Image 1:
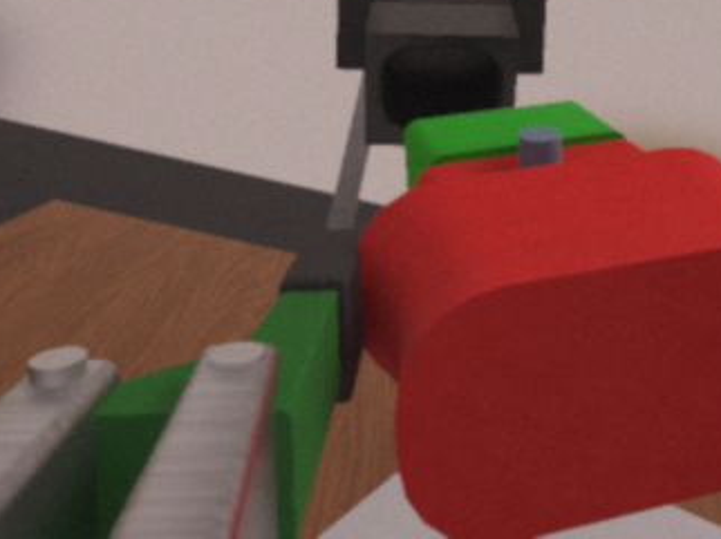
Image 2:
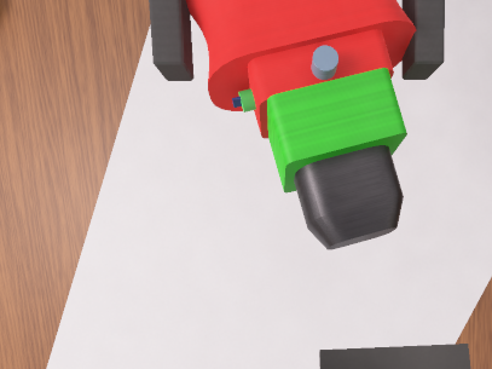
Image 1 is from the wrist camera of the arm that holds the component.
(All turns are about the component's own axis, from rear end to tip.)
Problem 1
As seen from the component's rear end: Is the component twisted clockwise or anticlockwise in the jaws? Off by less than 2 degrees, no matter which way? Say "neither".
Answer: neither
